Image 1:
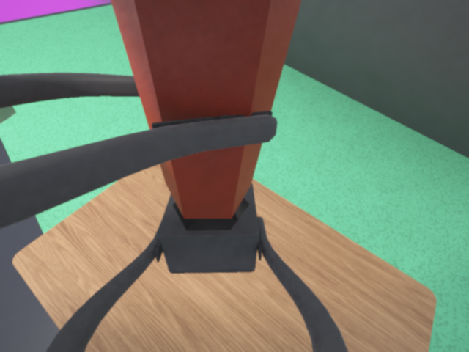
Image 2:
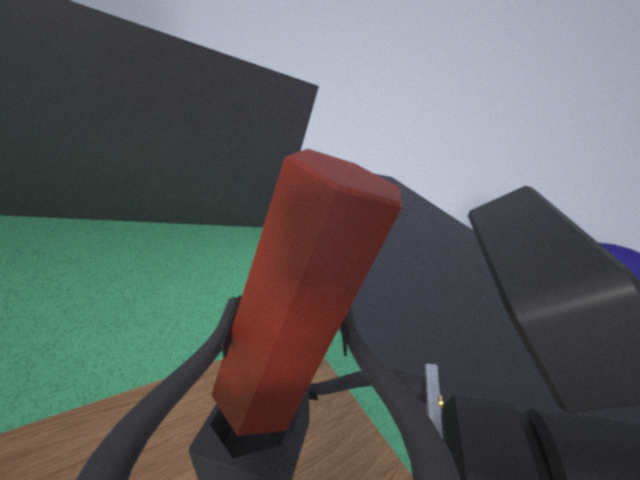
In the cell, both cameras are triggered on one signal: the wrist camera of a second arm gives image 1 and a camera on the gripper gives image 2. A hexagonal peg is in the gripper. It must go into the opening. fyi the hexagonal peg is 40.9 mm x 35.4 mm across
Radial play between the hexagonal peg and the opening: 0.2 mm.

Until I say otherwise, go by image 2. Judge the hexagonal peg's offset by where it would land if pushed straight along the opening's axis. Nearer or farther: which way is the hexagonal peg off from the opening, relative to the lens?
Nearer
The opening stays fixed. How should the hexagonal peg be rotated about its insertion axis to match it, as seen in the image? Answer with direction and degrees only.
clockwise 2 degrees
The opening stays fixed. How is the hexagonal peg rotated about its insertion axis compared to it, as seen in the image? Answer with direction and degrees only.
counterclockwise 2 degrees
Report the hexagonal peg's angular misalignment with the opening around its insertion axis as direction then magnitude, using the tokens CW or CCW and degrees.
CCW 2
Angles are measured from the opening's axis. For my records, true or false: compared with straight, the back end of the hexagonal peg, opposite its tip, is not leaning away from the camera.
True
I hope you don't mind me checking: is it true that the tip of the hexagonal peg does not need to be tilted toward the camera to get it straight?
No
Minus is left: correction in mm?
-2 mm
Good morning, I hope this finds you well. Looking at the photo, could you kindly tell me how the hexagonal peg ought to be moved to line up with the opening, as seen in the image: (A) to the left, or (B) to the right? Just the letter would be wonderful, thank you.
A
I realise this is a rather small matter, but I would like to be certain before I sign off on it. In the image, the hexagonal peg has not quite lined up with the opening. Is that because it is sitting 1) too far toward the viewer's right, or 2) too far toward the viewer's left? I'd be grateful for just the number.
1
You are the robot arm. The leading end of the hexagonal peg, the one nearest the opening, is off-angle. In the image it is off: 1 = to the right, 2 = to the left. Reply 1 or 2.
2
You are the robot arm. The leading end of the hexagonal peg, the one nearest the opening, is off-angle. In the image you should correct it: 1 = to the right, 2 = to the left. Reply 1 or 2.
1
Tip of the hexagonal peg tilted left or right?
Left
